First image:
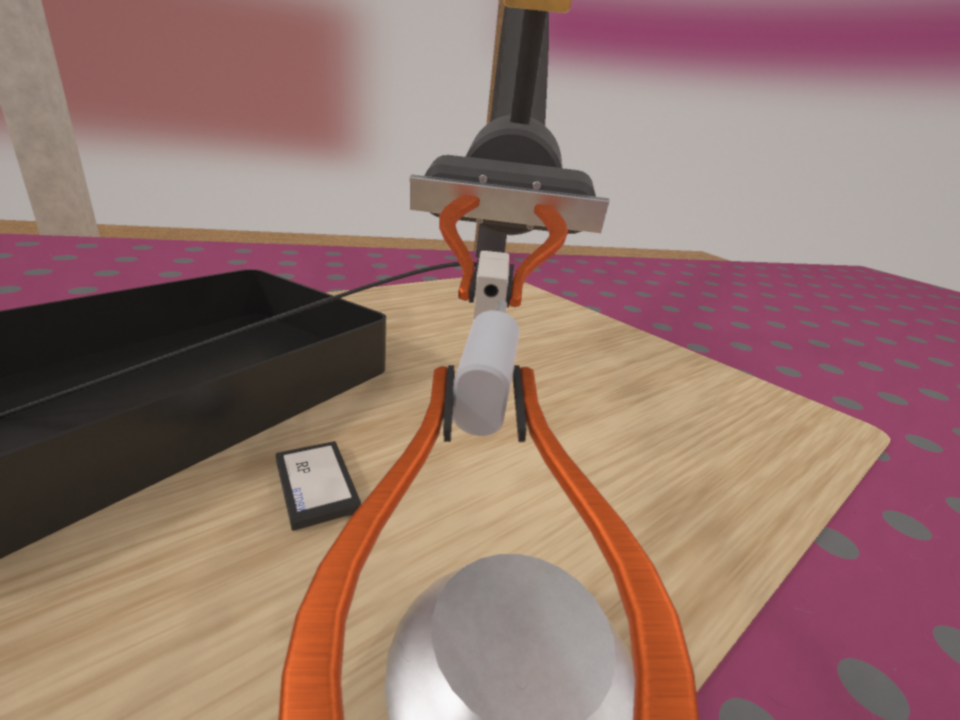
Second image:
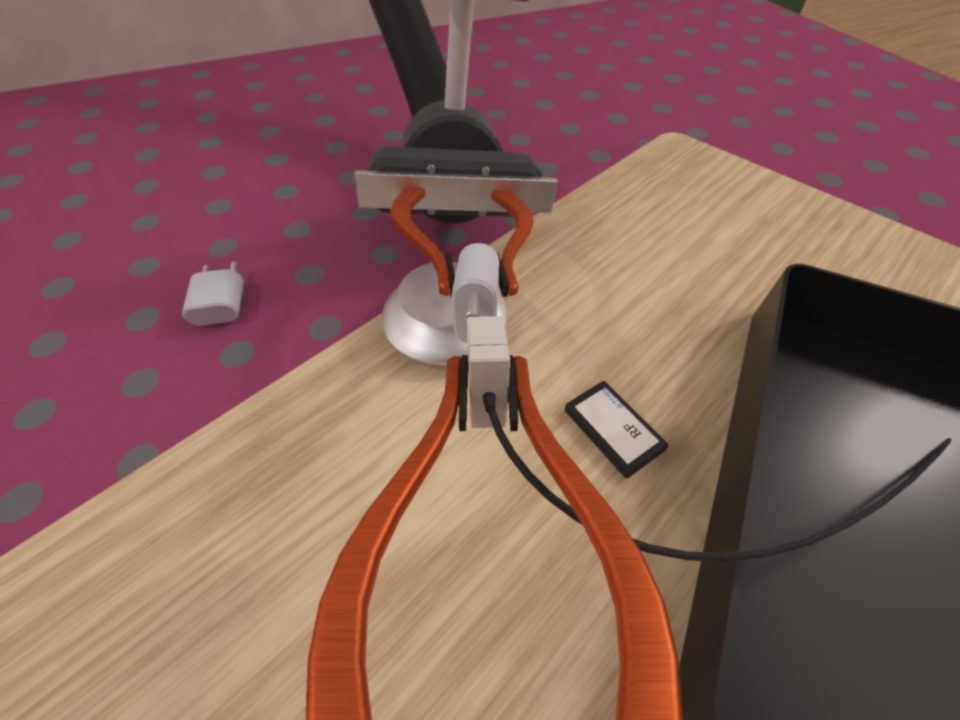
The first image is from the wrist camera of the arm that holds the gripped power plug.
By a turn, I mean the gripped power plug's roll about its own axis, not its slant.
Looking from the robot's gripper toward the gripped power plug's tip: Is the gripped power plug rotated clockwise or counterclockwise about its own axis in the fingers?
Clockwise
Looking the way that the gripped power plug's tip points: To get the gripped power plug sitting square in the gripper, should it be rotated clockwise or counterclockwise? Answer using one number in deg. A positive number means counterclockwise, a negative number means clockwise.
+5
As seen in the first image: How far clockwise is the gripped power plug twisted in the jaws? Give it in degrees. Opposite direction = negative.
+5
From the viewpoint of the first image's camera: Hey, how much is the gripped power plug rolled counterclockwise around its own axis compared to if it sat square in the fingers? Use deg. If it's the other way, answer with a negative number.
-5
